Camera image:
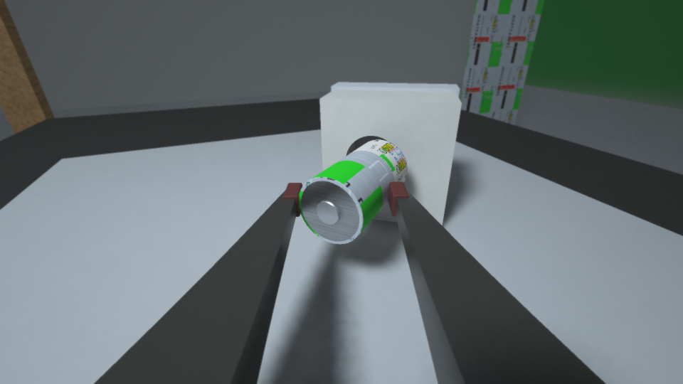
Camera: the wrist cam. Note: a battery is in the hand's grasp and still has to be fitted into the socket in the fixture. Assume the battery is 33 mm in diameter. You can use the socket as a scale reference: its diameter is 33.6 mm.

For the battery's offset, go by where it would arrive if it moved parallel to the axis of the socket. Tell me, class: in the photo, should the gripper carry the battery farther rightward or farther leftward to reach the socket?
It should carry it farther leftward.
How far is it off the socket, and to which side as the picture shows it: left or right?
6 mm to the right
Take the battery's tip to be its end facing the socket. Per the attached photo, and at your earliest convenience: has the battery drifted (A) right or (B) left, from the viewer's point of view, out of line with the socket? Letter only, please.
A
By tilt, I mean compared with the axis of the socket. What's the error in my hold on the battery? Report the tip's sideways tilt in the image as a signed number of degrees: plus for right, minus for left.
15°
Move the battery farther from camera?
Yes
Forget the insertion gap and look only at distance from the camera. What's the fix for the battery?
Move it away from the camera.
